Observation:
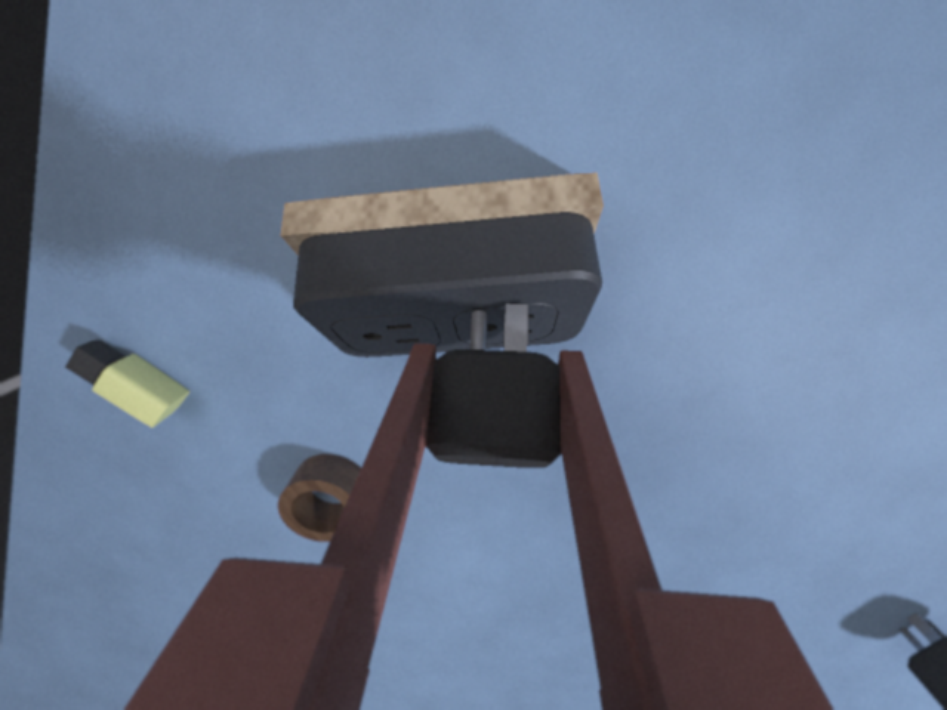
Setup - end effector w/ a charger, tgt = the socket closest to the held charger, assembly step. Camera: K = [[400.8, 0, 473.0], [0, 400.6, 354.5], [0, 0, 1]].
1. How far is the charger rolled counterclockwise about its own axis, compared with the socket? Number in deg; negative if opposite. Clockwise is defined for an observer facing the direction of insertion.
-2

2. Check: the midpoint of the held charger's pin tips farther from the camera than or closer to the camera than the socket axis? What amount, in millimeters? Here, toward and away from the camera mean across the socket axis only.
Closer, 13 mm

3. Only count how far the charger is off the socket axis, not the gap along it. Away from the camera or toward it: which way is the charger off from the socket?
toward

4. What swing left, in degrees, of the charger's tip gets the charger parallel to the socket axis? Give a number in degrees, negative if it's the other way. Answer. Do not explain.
6

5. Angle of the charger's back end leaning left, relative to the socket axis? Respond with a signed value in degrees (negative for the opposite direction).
6

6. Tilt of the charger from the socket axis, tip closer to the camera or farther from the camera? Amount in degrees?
Farther, 2°

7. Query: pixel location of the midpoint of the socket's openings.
(505, 326)

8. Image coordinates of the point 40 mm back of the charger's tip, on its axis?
(492, 444)

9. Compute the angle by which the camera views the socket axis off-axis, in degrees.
67°

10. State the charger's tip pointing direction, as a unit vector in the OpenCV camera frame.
[0.06, -0.93, 0.35]

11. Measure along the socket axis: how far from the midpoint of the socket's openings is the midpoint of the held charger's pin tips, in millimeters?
1 mm

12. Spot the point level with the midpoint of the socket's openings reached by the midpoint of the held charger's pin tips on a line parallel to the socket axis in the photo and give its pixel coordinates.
(498, 310)

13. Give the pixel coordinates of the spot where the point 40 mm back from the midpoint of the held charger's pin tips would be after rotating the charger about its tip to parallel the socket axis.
(509, 445)
